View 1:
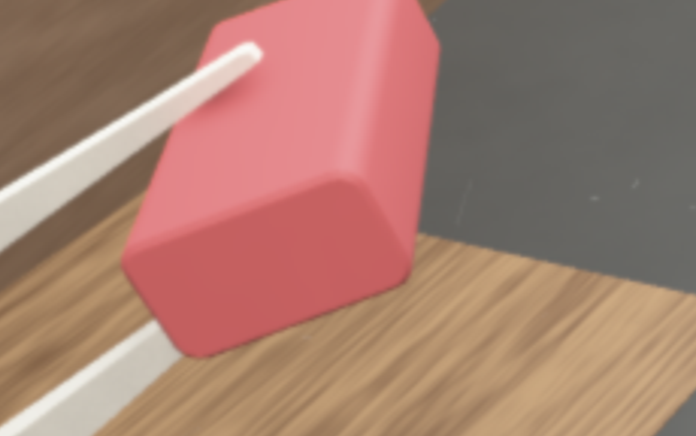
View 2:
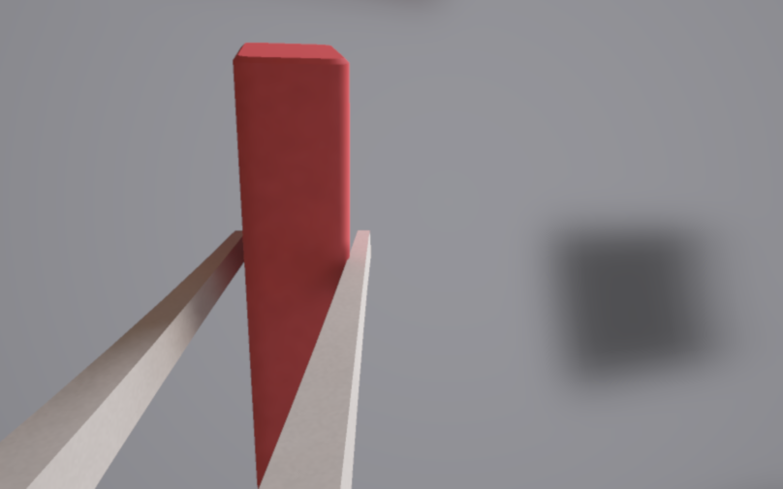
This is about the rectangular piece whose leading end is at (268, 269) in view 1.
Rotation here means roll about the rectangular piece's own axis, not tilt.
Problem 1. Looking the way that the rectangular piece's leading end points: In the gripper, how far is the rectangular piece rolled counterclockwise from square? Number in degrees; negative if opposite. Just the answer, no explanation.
+15
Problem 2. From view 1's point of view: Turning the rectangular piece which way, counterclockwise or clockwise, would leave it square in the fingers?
Counterclockwise
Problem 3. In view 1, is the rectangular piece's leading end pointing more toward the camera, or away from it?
Toward
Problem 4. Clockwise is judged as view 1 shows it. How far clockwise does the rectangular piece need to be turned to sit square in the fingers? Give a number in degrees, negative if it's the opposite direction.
-15
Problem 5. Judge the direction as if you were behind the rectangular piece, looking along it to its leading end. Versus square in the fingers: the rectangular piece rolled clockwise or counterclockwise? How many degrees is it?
15 deg counterclockwise
